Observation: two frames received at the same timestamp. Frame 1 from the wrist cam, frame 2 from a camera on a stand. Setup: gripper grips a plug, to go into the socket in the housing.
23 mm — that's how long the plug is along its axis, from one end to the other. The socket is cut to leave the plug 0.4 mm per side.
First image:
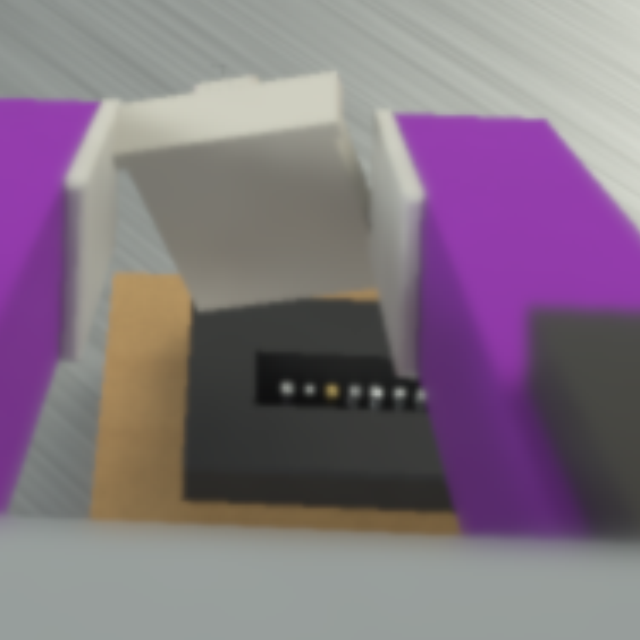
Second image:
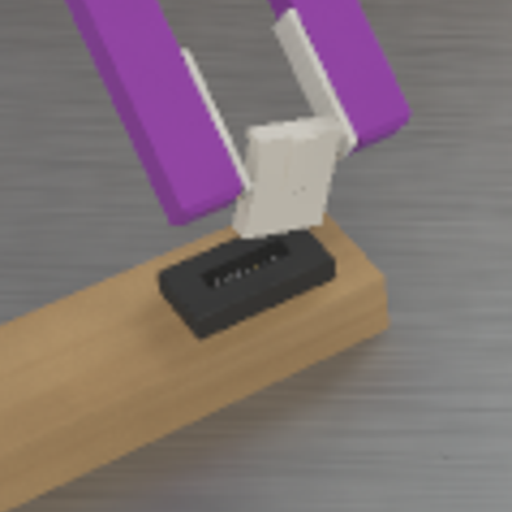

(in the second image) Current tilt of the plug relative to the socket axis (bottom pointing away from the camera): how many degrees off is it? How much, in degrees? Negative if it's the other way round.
-6
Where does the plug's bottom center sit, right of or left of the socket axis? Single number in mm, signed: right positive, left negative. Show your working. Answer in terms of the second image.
Bottom at (277, 226), socket at (245, 263)
Gap along the axis ≈ 9.5 mm
Pushed straight in, it lands at (281, 262)
Its miss has a component of 35.8 px right
Scale that way ≈ 5.22 px/mm
Offset = 35.8 / 5.22 = 6.9 mm
Final answer: 6.9
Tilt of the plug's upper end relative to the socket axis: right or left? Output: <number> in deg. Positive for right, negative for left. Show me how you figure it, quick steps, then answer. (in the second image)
Bottom at (277, 226)
20 mm back along its center line: (294, 140)
If it were straight, that would be at (267, 148)
The difference has a component of 28.5 px right
At about 5.36 px/mm, that's 28.5 / 5.36 = 5.3 mm
Its upper end leans asin(5.3 / 20) = 15° that way, so its bottom points left
Final answer: 15
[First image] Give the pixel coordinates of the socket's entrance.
(355, 382)
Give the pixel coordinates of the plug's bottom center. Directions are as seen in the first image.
(294, 278)
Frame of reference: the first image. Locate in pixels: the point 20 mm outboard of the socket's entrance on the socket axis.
(370, 249)
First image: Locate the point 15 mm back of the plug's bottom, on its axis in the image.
(248, 174)
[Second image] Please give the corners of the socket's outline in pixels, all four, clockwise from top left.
(198, 274), (280, 238), (292, 252), (210, 289)
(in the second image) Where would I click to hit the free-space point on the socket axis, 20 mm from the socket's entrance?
(235, 186)
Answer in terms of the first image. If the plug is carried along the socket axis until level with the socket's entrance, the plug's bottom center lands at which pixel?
(290, 338)
